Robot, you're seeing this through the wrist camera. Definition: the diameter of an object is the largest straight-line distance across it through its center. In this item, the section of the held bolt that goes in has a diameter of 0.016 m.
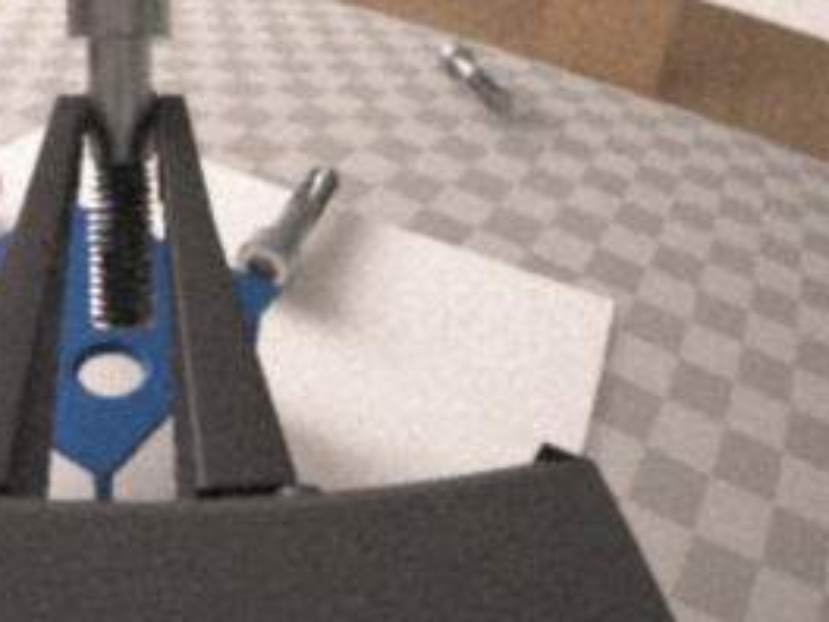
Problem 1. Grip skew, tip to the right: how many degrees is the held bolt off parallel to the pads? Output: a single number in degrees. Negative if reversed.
1

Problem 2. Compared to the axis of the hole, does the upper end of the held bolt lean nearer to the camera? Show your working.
If it were straight, the held bolt would be seen about 48° from end-on
It's seen about 74° from end-on
Its upper end leans 74 - 48 = 26° further from the camera, so its tip points nearer to the camera
Answer: No

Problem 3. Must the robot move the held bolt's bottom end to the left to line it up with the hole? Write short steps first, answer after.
Tip at (123, 323), hole at (110, 368)
Gap along the axis ≈ 21.5 mm
Pushed straight in, it lands at (124, 384)
Its miss has a component of 13.3 px to the right
Scale that way ≈ 3.85 px/mm
Offset = 13.3 / 3.85 = 3.5 mm
Answer: Yes

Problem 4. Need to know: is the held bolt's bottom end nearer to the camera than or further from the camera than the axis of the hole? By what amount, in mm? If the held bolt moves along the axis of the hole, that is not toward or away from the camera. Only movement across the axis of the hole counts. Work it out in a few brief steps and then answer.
Tip at (123, 323), hole at (110, 368)
Gap along the axis ≈ 21.5 mm
Pushed straight in, it lands at (124, 384)
Its miss has a component of 16.2 px nearer to the camera
Scale that way ≈ 2.7 px/mm
Offset = 16.2 / 2.7 = 6.0 mm
Answer: 6.0 mm nearer
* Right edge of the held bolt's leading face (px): (154, 322)
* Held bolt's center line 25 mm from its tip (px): (122, 221)
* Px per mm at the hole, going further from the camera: 2.6
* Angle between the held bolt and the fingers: 116 degrees
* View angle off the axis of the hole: 45 degrees
